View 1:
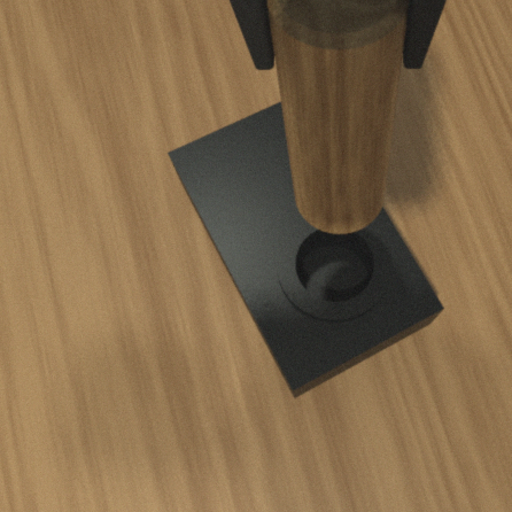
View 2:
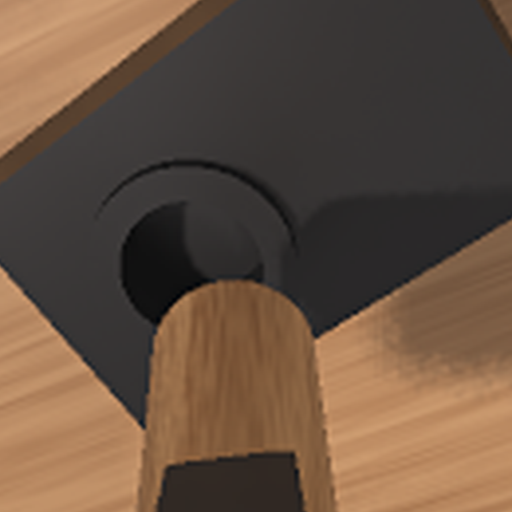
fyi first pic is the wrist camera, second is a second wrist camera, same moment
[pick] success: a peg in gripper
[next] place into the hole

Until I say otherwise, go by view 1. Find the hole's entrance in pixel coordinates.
(334, 263)

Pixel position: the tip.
(339, 196)

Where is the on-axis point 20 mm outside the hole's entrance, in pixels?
(337, 242)

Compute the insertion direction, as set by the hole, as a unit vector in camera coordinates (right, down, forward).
[-0.05, 0.28, 0.96]

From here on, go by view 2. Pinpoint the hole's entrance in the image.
(191, 271)

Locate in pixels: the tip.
(233, 353)

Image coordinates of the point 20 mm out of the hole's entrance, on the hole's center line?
(177, 327)

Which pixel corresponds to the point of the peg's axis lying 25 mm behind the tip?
(235, 434)

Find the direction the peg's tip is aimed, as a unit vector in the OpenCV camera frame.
[0.01, -0.58, 0.82]

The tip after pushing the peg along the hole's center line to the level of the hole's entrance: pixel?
(247, 266)

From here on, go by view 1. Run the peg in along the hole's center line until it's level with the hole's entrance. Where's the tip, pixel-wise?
(335, 234)

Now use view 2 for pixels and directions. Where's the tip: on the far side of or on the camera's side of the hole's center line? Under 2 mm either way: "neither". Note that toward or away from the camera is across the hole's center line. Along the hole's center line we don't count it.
camera's side

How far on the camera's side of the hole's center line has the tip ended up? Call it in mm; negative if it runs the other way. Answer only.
3

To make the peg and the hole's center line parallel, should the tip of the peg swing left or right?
right

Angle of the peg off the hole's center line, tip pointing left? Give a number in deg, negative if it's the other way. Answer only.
4

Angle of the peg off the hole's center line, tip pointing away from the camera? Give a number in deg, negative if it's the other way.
5

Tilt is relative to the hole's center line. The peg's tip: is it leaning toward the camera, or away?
away
